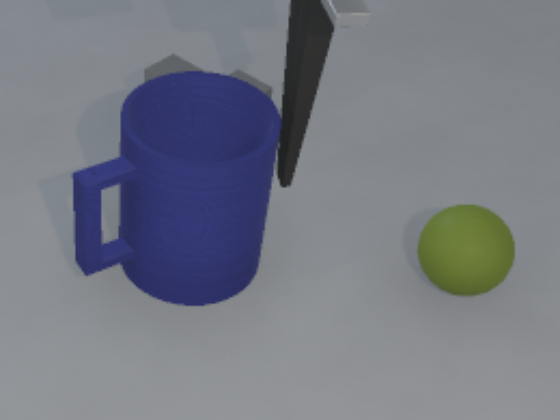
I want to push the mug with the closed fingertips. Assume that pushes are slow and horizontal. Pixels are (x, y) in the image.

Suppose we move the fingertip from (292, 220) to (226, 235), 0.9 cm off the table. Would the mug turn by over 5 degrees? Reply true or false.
false
